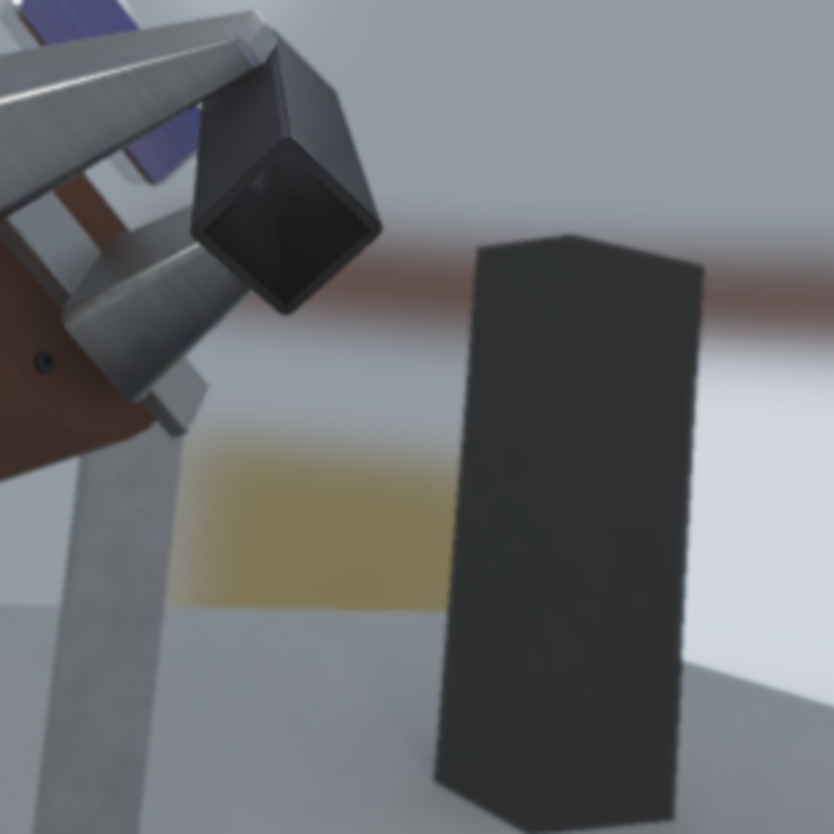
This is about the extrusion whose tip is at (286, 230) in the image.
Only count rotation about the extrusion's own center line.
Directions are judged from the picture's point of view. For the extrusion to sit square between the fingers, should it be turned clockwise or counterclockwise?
Clockwise
